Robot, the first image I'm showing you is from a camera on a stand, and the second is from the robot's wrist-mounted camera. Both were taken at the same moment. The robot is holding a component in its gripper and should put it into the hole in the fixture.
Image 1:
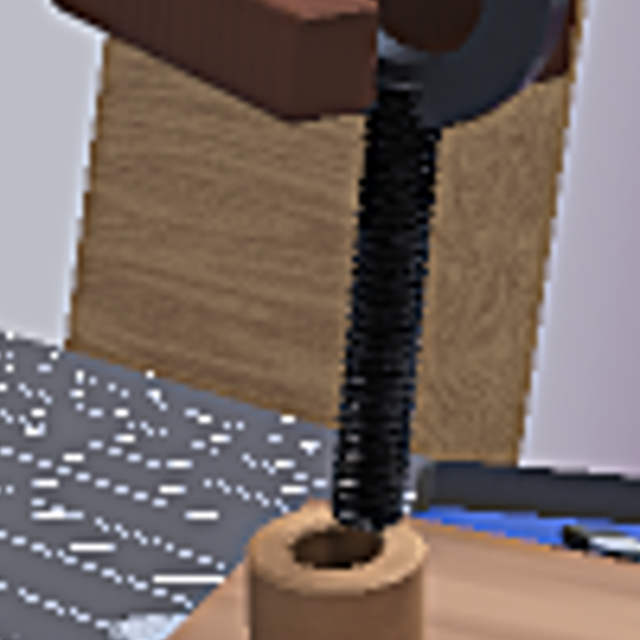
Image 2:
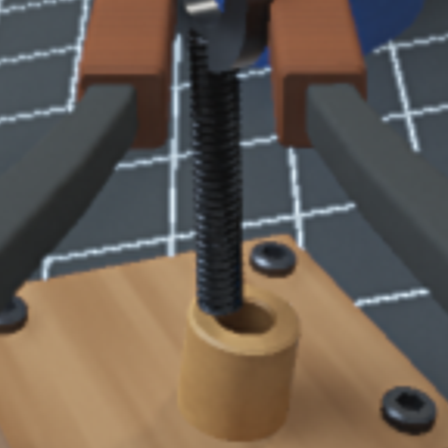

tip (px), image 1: (366, 516)
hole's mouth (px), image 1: (334, 545)
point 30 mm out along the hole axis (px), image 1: (323, 112)
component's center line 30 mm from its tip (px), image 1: (408, 71)
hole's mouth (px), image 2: (244, 315)
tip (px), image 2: (220, 303)
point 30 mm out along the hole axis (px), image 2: (282, 44)
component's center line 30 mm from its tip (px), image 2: (213, 29)
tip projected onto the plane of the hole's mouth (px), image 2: (219, 313)
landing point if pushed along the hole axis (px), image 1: (366, 532)
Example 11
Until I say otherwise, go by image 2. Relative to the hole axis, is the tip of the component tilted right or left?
right
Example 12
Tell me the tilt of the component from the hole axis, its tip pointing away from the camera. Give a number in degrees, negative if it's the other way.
1
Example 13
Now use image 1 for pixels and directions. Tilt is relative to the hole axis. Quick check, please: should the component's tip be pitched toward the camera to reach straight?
No
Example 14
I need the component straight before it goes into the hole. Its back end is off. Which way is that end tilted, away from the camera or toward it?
Away from the camera.
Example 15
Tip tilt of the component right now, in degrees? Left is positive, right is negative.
+6°
